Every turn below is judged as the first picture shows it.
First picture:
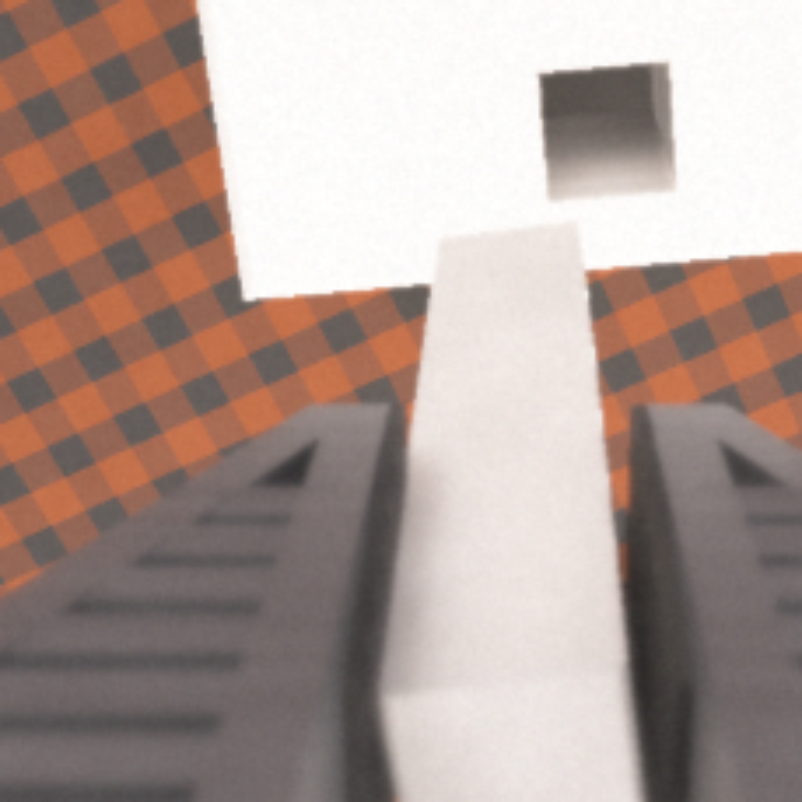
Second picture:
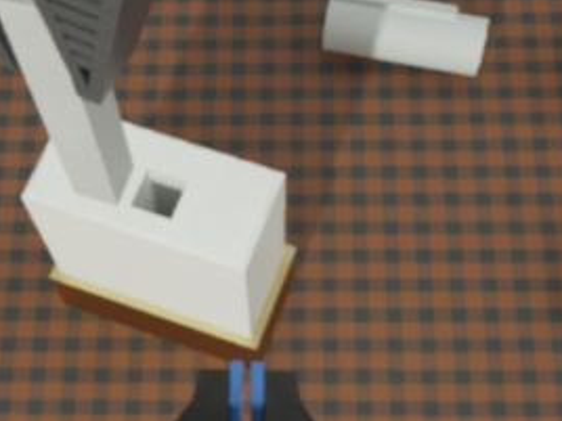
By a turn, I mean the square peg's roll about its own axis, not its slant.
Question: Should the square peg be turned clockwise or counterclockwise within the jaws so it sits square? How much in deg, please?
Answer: clockwise, 8°

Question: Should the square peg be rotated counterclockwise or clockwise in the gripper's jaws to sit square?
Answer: clockwise
